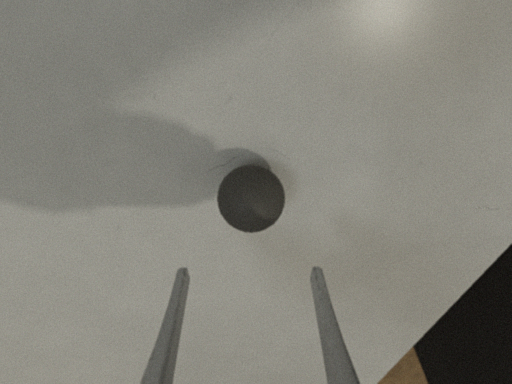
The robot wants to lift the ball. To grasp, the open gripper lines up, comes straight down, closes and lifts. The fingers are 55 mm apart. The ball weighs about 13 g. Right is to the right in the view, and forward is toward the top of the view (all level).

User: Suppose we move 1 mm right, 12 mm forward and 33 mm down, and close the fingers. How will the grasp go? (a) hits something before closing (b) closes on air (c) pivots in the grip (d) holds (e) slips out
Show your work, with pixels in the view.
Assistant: Open fingertips: [196, 202] and [305, 202]
Their height above the table: 20 mm
Way in: clear.
The fingers overlap it by 15 mm from their tips.
Width at the pads: 33 mm
Once gripped, the pads press on it about 10° from head-on.
Weight: about 13 g
Center of mass: [251, 198], 0 mm horizontally from the middle of where it's gripped
The pads can hold that.
Answer: d
